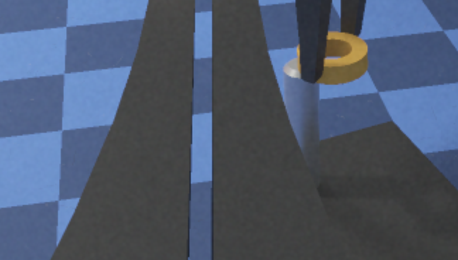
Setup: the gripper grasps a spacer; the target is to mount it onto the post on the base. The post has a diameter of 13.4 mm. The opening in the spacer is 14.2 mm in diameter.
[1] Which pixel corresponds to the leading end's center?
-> (332, 66)
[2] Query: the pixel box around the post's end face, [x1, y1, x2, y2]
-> [288, 57, 314, 70]
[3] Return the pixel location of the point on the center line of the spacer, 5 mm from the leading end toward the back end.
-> (332, 54)
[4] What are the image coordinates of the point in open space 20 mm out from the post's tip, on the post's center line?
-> (300, 16)
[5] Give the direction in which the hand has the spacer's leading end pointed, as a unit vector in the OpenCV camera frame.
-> [0.07, 0.89, 0.45]
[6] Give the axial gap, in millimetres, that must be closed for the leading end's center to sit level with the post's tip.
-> 3.2 mm
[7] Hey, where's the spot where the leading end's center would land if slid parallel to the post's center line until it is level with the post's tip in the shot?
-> (332, 74)
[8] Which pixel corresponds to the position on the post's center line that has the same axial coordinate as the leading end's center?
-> (301, 56)
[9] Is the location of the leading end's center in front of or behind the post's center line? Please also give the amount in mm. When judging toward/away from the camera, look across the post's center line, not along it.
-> in front, 7.0 mm
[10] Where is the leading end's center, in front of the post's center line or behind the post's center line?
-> in front
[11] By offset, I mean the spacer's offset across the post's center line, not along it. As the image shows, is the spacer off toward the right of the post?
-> Yes
